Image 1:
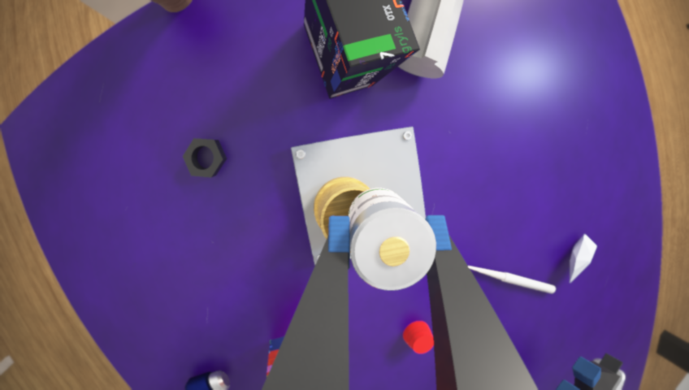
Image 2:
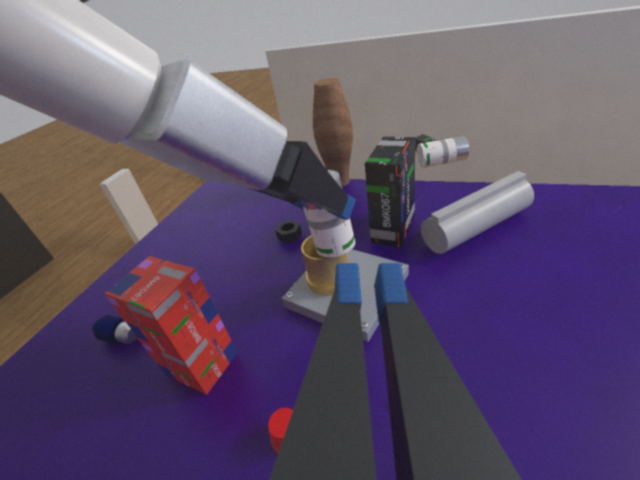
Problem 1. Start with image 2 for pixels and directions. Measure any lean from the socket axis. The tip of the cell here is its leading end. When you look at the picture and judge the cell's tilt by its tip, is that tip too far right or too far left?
The tip is too far right.
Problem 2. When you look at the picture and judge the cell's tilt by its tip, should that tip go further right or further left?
The tip should go further left.
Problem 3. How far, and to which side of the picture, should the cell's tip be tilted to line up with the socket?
5° to the left
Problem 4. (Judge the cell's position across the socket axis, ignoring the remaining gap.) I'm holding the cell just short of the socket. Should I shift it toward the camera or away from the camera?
I should shift it away from the camera.
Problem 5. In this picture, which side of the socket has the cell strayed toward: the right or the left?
It has strayed toward the right.
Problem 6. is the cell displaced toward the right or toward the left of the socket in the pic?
toward the right
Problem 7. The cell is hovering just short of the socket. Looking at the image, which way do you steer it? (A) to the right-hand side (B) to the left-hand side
B
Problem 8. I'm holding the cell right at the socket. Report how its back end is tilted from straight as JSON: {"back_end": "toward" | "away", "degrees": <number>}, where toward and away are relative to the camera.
{"back_end": "away", "degrees": 6}
